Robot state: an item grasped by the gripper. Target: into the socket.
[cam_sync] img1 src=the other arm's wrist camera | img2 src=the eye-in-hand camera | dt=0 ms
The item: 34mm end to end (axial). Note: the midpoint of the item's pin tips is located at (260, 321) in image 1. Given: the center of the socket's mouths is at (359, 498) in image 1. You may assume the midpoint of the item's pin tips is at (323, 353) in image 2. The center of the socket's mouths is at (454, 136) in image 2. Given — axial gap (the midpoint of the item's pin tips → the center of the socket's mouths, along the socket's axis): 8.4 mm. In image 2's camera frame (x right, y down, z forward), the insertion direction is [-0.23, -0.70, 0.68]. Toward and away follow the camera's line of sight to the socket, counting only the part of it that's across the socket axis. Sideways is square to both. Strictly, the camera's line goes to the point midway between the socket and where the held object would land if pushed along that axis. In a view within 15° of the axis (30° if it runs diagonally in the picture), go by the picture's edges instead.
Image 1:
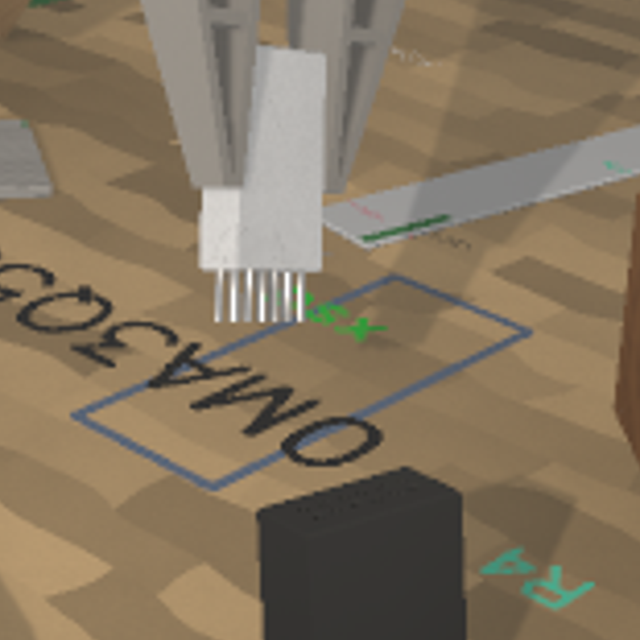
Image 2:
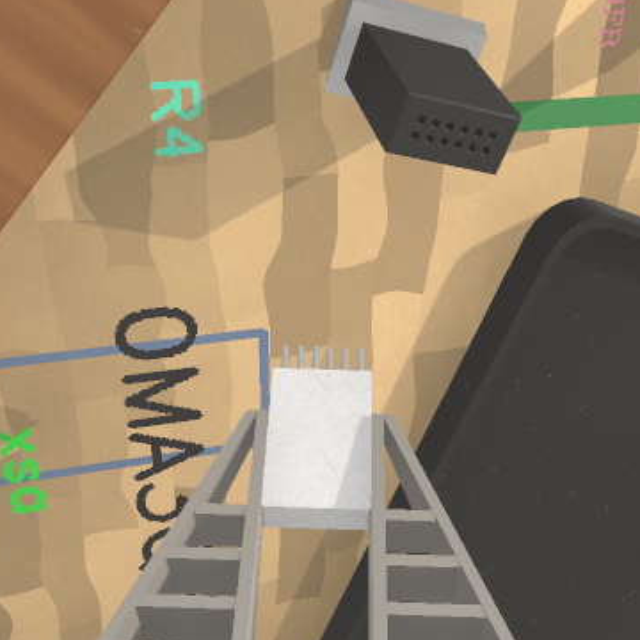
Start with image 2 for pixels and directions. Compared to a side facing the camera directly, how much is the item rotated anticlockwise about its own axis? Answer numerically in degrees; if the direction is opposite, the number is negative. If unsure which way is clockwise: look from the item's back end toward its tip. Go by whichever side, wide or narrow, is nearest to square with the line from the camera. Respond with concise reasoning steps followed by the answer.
Across its tip, its midline runs from (286, 352) to (360, 354)
Square to the camera, that would run from (286, 351) to (360, 355)
So it's rolled about 1° anticlockwise
So: 1

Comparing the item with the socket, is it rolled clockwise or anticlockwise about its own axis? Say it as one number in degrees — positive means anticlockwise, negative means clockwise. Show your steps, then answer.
Across its tip, its midline runs from (286, 352) to (360, 354)
Matched to the socket, that would run from (287, 344) to (357, 362)
So it's rolled about 18° anticlockwise
So: 18

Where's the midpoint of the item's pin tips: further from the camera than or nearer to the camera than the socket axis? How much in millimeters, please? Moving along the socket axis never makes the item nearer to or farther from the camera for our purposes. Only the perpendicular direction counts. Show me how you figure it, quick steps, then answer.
Image 2: tip at (323, 353), socket at (454, 136)
Image 1: tip at (260, 321), socket at (359, 498)
Let g be the gap along the axis, d the offset away from image 2's camera, and s the offset to the right in image 2
s ≈ -34.6 mm
In image 2 it looks 15.6 mm out along the axis: 0.55 g + 0.82 d + 0.16 s = 15.6
In image 1 it looks 22.1 mm out along the axis: 0.93 g + 0.09 d - 0.36 s = 22.1
Solving: g = 8.4 mm, d = 20.1 mm
So: 20.1 mm further

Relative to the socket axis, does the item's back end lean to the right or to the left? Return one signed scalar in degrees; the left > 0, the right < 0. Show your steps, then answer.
Tip at (323, 353)
30 mm back along its center line: (317, 496)
If it were straight, that would be at (367, 477)
The difference has a component of 54.6 px to the left
At about 6.54 px/mm, that's 54.6 / 6.54 = 8.3 mm
Its back end leans asin(8.3 / 30) = 16° that way, so its tip points to the right
So: 16
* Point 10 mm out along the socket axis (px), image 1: (355, 410)
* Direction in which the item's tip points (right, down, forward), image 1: [-0.02, 1.00, -0.08]
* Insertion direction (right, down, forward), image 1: [0.05, 0.98, 0.20]
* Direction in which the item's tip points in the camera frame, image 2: [0.03, -0.79, 0.61]
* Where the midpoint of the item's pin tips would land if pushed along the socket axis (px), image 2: (312, 324)
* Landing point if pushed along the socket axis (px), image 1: (263, 385)

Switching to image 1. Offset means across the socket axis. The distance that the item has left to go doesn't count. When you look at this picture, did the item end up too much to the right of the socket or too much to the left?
left
